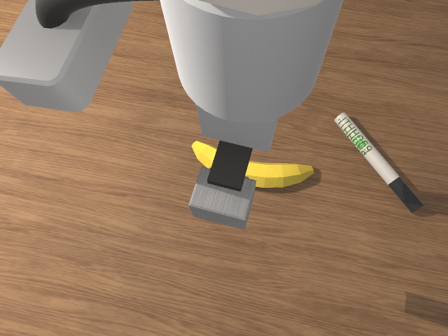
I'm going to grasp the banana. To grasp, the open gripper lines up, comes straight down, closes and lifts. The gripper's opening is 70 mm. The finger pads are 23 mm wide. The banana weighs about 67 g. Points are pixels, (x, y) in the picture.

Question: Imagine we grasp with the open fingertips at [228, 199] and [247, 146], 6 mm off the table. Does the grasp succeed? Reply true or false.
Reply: true
